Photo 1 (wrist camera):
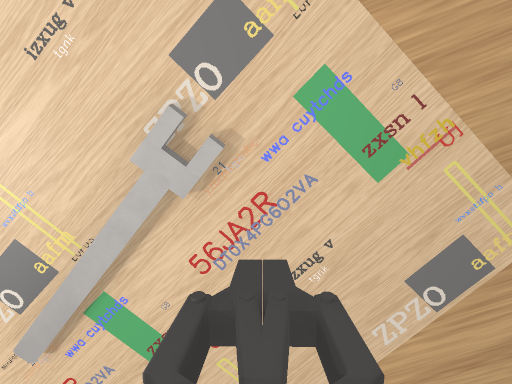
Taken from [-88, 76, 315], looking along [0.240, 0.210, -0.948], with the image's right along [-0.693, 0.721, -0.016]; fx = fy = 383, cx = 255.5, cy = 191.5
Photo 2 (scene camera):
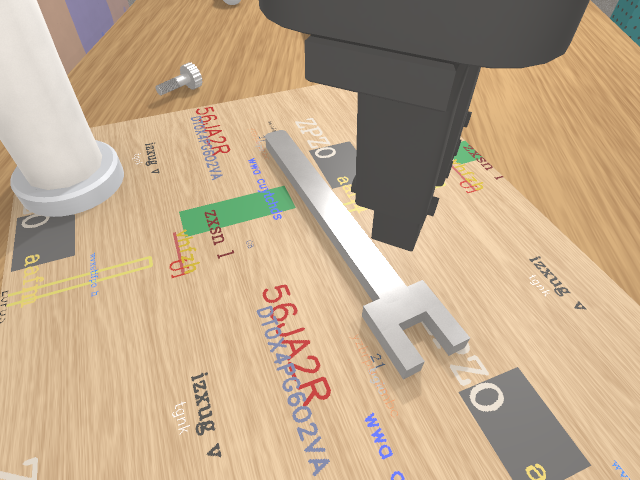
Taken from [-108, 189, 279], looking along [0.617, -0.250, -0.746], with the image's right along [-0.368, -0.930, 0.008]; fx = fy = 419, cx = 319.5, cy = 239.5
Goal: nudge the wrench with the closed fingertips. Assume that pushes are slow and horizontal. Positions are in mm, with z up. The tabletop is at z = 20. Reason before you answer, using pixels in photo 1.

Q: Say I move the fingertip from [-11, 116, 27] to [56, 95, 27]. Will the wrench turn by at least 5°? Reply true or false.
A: Center of mass: [110, 241]
Path: [231, 175] to [156, 214]
Looking along the push, its line passes 2 mm right of the center of mass.
That leaves almost no lever to turn it.
Answer: false
